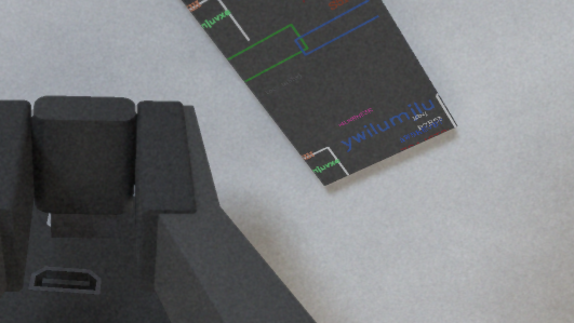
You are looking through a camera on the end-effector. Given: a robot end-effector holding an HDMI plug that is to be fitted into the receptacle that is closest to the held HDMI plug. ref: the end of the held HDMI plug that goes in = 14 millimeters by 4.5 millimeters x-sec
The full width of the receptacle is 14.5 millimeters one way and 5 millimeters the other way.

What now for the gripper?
Turn the HDMI plug 4° clockwise, as seen from its rear end. Move the HDMI plug 4.1 mm left and 2.4 mm away from the camera. Then slide it straight in.

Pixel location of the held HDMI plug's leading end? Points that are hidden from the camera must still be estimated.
x=83, y=231

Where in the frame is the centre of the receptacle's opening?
x=65, y=279

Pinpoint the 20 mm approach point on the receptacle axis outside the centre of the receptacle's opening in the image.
x=65, y=219

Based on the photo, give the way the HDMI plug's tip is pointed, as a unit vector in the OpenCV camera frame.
[-0.03, 0.82, 0.57]

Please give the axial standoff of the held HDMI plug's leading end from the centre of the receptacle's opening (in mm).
18.9

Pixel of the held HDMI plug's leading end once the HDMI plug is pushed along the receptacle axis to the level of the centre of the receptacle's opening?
x=83, y=287

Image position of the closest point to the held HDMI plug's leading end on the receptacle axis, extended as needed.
x=65, y=223
